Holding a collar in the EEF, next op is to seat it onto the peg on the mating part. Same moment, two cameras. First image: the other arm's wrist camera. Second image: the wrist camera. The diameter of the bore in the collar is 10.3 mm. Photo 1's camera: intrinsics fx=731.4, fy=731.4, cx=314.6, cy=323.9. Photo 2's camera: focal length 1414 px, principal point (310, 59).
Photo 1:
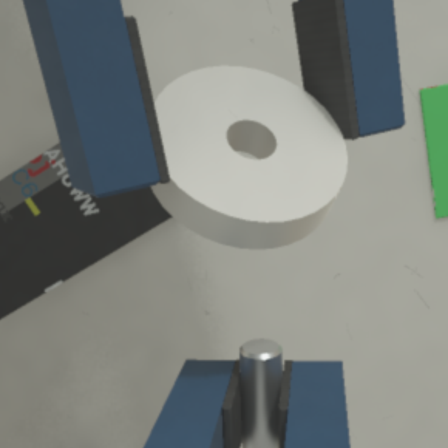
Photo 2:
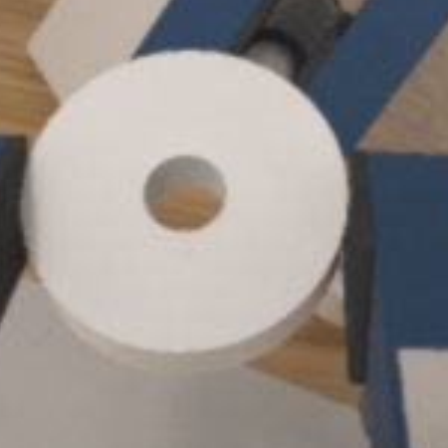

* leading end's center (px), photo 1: (242, 170)
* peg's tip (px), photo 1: (260, 346)
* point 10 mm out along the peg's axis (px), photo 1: (260, 304)
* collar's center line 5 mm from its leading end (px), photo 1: (247, 154)
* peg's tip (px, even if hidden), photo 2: (236, 110)
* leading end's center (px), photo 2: (189, 222)
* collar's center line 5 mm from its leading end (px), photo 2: (187, 207)
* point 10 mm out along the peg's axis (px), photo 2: (225, 124)
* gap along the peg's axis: 38 mm
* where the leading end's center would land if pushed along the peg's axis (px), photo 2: (234, 153)
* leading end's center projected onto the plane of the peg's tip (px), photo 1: (246, 335)
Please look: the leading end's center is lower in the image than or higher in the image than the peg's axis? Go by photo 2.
lower
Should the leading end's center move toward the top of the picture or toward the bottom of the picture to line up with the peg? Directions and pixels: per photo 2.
up
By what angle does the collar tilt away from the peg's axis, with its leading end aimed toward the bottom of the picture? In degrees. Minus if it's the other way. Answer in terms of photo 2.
38
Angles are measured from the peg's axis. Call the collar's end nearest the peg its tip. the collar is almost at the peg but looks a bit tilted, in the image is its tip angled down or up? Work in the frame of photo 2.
its tip is angled down.
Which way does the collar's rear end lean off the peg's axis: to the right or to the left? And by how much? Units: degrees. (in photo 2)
right, 6 degrees
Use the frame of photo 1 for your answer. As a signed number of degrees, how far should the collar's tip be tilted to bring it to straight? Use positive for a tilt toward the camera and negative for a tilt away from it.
+37°
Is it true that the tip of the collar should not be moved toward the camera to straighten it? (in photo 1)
No
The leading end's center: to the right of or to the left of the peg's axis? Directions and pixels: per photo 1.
left
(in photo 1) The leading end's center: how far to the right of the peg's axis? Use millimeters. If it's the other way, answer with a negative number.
-3
